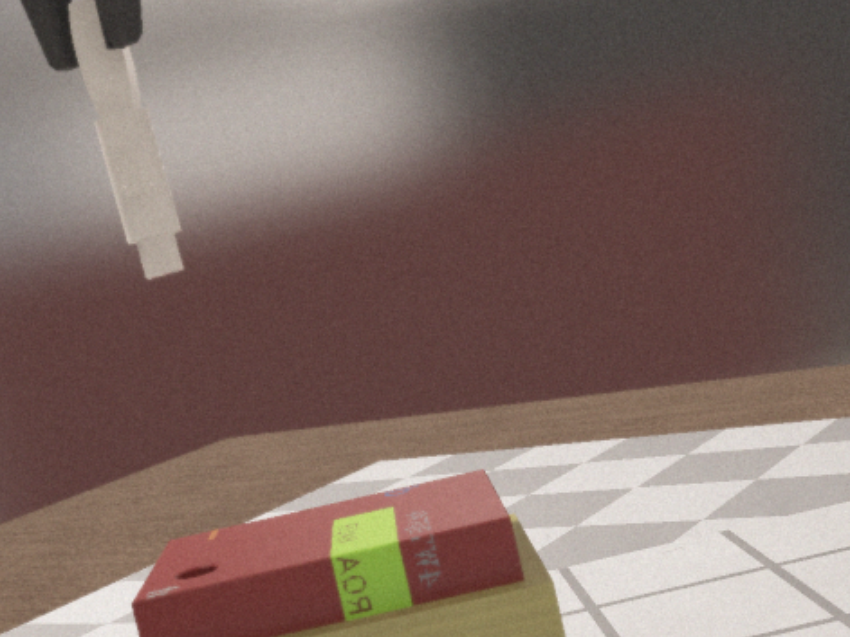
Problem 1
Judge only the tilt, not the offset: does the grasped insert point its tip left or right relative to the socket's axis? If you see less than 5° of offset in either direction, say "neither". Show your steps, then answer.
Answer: Tip at (165, 274)
50 mm back along its center line: (91, 9)
If it were straight, that would be at (100, 5)
The difference has a component of 9.1 px left
At about 5.54 px/mm, that's 9.1 / 5.54 = 1.6 mm
Its back end leans asin(1.6 / 50) = 2° that way, so its tip points right
Answer: neither
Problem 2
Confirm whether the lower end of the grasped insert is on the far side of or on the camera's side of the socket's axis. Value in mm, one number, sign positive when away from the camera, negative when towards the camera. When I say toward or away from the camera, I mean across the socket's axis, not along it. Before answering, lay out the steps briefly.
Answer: Tip at (165, 274), socket at (197, 571)
Gap along the axis ≈ 54.3 mm
Pushed straight in, it lands at (233, 556)
Its miss has a component of 5.3 px away from the camera
Scale that way ≈ 1.14 px/mm
Offset = 5.3 / 1.14 = 4.6 mm
Answer: 4.6
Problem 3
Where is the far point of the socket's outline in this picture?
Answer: (196, 567)
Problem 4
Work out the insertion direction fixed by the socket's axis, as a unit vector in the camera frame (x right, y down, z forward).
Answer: [0.23, 0.97, 0.07]
